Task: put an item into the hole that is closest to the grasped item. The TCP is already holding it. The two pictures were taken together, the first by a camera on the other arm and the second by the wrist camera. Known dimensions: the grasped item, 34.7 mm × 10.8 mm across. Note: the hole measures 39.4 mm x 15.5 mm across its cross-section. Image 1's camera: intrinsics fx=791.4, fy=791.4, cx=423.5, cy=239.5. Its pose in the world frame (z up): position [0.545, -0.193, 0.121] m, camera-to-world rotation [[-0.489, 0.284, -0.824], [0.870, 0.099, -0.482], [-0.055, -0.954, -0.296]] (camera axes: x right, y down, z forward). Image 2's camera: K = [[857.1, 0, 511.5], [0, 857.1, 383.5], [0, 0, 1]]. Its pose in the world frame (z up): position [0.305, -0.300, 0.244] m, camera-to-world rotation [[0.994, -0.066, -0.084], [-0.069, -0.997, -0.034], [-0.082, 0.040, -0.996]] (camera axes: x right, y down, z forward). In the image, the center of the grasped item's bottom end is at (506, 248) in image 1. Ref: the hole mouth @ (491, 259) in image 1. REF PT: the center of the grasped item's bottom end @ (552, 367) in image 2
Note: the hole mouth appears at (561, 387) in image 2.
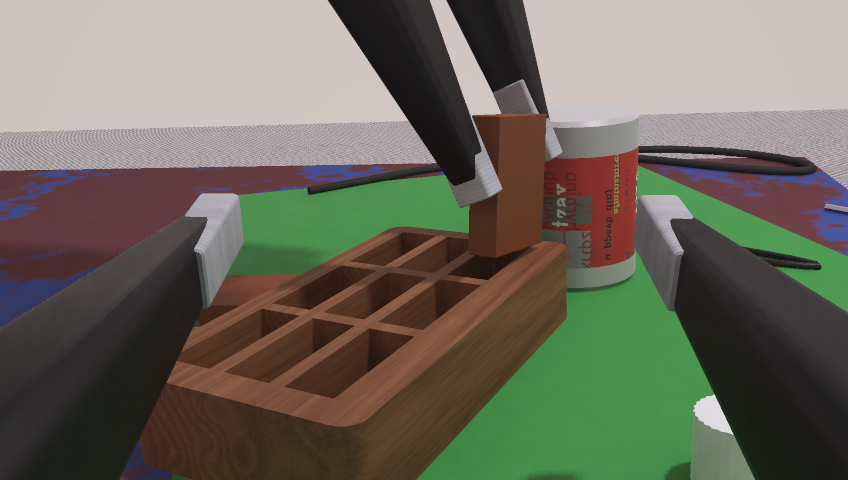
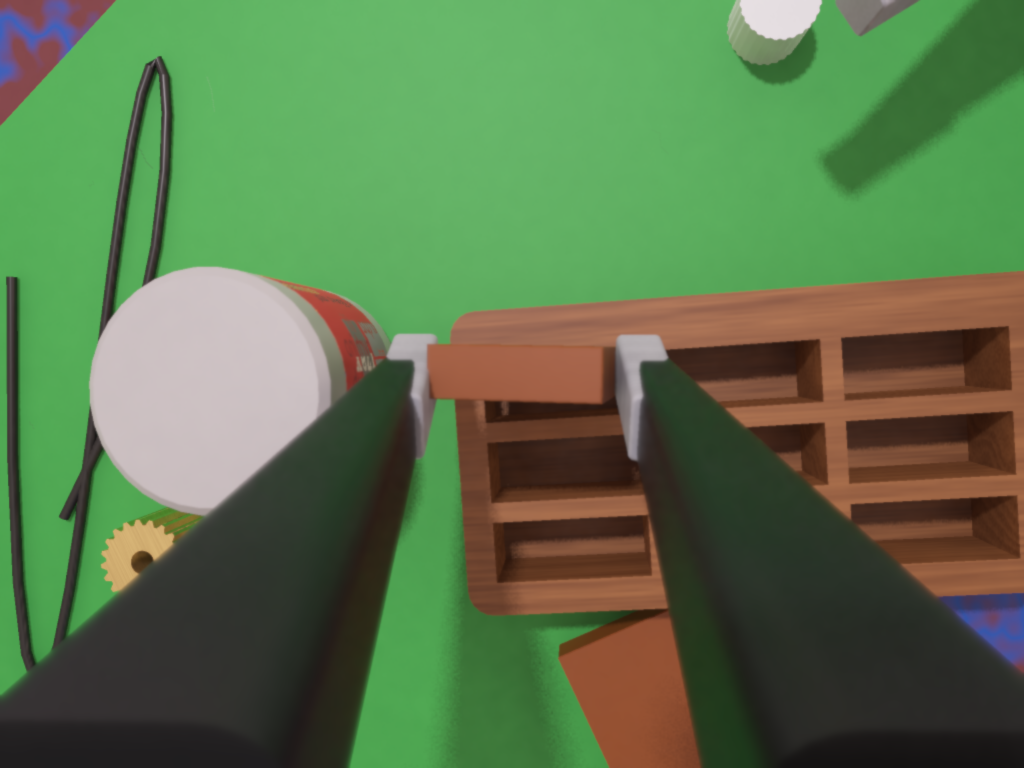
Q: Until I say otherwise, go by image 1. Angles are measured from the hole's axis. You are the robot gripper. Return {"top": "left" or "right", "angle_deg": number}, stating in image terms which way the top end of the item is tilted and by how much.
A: {"top": "right", "angle_deg": 3.3}
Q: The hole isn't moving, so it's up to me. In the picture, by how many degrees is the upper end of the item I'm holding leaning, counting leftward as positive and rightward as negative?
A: -3.3°
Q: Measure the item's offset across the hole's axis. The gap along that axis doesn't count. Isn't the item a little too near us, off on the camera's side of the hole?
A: Yes
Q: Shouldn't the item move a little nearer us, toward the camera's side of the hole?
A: No
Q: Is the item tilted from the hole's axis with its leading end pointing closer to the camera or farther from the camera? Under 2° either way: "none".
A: Closer
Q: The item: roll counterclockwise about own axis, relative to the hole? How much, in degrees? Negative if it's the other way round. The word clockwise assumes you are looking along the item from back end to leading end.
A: -4.9
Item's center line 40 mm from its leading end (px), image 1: (509, 136)
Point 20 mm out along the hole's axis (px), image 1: (489, 206)
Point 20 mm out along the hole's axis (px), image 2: (558, 391)
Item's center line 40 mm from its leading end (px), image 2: (520, 372)
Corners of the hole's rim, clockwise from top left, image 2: (481, 362), (637, 351), (641, 413), (485, 423)
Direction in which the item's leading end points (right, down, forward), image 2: [0.21, -0.04, 0.98]
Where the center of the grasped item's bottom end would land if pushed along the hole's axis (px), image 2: (553, 367)
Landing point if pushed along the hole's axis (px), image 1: (506, 260)
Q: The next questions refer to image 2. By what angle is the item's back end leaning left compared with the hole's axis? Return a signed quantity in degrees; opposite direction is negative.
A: 7.4
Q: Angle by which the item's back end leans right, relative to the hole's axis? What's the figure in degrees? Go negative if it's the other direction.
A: -7.4
